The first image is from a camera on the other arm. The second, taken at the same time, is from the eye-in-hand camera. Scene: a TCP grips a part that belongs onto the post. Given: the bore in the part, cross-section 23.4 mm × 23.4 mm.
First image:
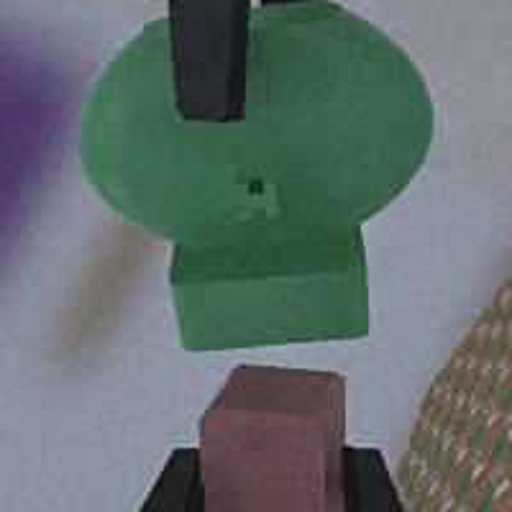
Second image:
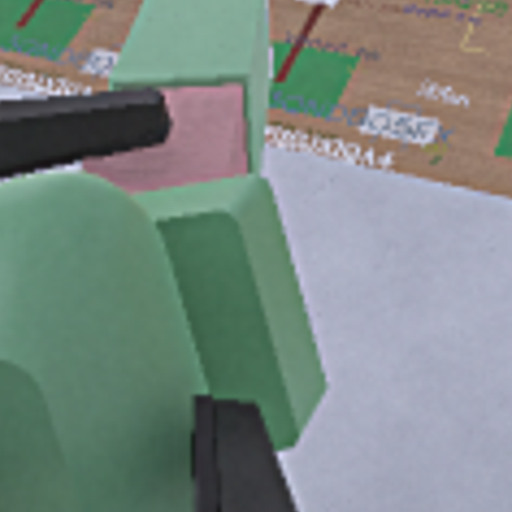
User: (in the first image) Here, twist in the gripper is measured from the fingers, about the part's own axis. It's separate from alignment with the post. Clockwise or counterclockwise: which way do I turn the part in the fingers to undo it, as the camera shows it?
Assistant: clockwise
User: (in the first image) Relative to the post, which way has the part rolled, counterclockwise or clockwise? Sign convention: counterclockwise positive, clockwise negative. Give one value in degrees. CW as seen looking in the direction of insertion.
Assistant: 12.6
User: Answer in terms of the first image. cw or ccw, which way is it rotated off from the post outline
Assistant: ccw
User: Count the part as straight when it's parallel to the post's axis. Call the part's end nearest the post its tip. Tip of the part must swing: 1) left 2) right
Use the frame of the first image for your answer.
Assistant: 1
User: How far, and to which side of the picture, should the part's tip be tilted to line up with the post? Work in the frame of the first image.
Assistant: 5.3° to the left
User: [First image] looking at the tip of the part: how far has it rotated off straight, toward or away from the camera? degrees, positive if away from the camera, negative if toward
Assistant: +14.2°
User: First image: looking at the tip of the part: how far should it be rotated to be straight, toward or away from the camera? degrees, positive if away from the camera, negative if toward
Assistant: -14.2°
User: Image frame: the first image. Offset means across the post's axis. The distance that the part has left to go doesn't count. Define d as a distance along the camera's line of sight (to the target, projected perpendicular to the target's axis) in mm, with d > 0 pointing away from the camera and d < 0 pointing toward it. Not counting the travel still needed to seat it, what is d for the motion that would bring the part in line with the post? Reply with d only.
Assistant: -7.0
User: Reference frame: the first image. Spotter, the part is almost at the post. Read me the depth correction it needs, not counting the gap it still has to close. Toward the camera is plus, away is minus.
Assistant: +7.0 mm
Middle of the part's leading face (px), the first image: [275, 293]
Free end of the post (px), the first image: [275, 388]
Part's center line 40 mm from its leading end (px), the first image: [249, 84]
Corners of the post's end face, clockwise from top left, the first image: [240, 363], [334, 371], [316, 416], [212, 406]
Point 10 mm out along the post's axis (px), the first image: [275, 338]
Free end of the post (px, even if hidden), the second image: [152, 263]
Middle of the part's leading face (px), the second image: [188, 300]
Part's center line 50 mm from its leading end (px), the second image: [28, 487]
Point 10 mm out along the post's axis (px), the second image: [144, 292]
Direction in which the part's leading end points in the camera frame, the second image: [0.40, -0.31, 0.86]
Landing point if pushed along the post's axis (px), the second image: [198, 252]
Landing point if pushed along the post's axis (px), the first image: [276, 372]
